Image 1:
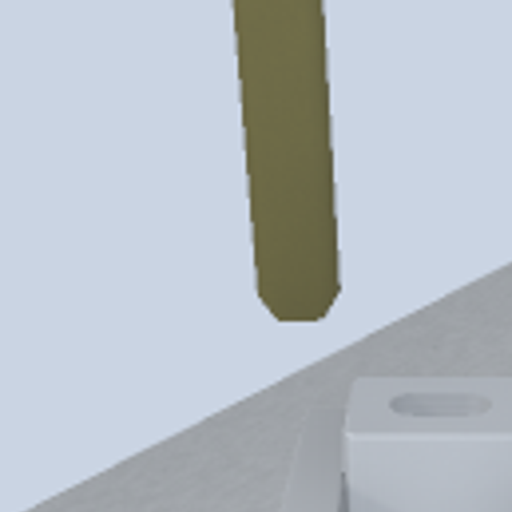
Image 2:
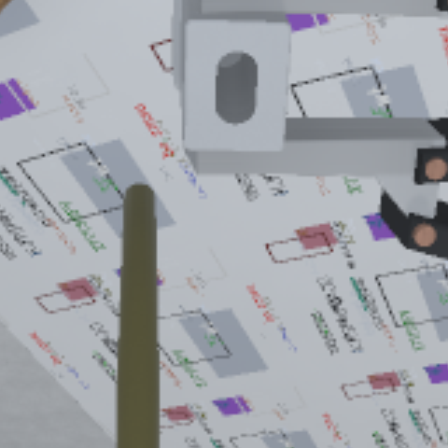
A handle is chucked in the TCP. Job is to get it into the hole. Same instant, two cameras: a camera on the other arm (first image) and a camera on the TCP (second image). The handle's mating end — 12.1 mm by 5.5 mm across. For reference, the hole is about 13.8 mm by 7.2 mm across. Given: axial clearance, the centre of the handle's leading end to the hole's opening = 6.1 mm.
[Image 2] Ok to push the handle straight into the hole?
No. Roll the handle 3° clockwise, as seen from its back end. Shift the handle 18.1 mm right and 19.2 mm towards the camera. Then guide it straight in.
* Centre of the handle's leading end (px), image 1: (300, 317)
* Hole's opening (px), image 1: (440, 404)
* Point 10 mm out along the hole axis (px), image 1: (440, 334)
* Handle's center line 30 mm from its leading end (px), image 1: (286, 115)
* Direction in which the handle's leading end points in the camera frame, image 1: [0.03, 0.94, 0.33]
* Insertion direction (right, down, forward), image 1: [0.00, 0.95, 0.31]
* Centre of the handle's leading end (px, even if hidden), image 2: (140, 203)
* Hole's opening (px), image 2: (236, 88)
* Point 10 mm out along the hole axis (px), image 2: (240, 106)
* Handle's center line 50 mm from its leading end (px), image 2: (139, 365)
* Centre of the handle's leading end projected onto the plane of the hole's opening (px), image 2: (141, 190)
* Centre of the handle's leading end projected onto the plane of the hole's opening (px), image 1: (302, 355)
